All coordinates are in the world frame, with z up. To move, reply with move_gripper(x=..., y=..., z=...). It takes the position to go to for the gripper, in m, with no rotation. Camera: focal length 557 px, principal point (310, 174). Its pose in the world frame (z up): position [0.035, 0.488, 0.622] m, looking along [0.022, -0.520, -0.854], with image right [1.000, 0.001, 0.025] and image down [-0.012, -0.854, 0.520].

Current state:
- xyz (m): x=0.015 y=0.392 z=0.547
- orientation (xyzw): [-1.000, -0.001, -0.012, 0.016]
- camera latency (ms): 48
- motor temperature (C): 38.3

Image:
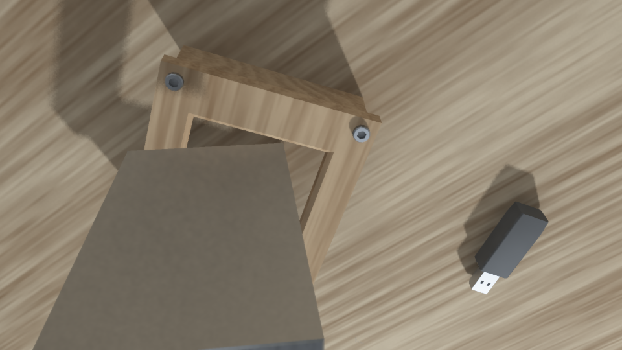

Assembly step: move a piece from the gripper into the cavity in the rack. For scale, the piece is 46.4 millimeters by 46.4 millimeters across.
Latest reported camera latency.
48 ms
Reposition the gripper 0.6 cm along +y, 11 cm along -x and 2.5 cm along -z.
move_gripper(x=-0.095, y=0.398, z=0.522)
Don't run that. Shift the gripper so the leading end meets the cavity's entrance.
move_gripper(x=0.023, y=0.383, z=0.522)
